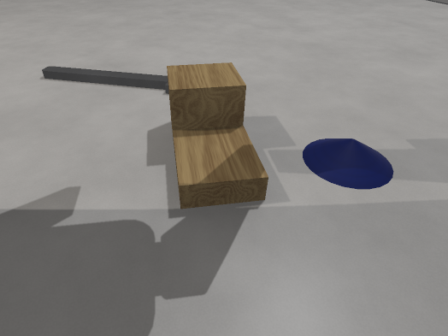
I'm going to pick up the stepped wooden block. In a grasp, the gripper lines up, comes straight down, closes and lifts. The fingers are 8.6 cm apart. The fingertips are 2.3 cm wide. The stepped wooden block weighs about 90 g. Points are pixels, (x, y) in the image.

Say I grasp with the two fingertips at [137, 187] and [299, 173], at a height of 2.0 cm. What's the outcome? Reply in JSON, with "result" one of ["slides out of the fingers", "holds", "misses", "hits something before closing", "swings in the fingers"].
{"result": "misses"}
